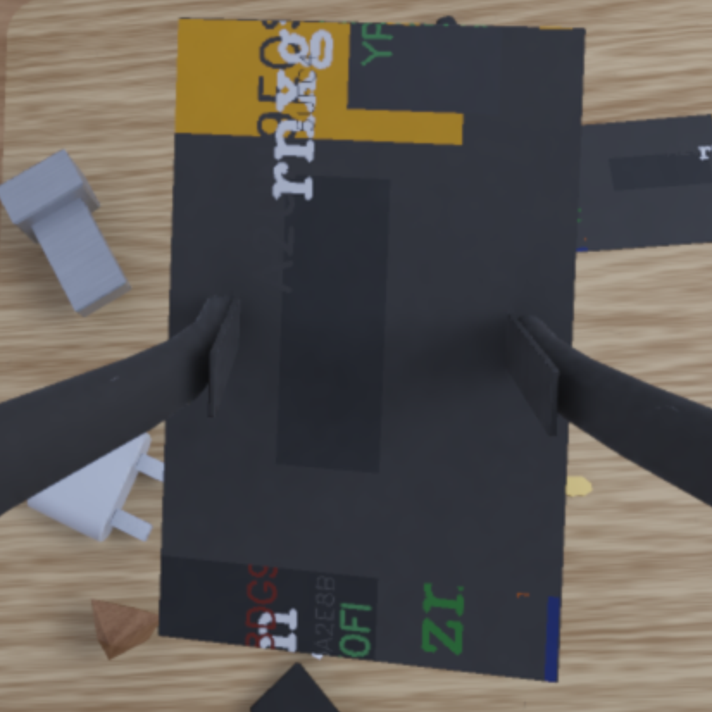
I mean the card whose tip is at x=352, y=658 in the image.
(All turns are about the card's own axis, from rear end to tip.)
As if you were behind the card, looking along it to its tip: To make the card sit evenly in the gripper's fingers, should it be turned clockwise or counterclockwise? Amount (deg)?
counterclockwise, 6 degrees

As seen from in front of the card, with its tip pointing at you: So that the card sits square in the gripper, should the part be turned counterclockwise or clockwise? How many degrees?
clockwise, 6 degrees

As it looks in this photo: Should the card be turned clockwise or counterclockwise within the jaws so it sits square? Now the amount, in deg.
counterclockwise, 6 degrees

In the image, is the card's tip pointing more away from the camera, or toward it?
away
